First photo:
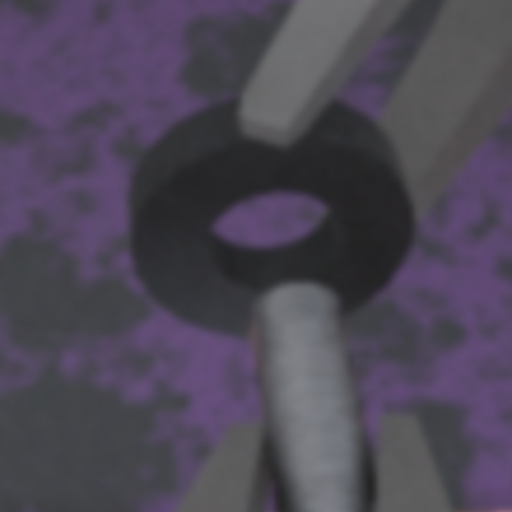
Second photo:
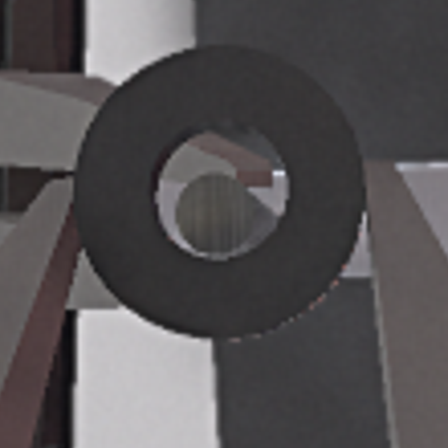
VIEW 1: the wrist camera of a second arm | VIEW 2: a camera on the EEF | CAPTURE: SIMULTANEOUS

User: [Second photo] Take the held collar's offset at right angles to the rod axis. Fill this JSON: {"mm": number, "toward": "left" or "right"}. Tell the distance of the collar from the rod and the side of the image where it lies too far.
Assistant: {"mm": 3, "toward": "right"}
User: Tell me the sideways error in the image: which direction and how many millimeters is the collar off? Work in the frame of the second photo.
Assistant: Right, 3 mm
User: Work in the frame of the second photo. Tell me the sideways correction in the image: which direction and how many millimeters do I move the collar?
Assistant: Left, 3 mm
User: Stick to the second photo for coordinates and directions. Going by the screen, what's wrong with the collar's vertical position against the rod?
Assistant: It's high
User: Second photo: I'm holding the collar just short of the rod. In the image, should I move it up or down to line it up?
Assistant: down
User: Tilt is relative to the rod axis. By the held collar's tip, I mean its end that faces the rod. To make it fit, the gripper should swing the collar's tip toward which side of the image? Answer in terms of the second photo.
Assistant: Right
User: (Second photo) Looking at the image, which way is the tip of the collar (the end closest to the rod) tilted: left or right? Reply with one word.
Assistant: left
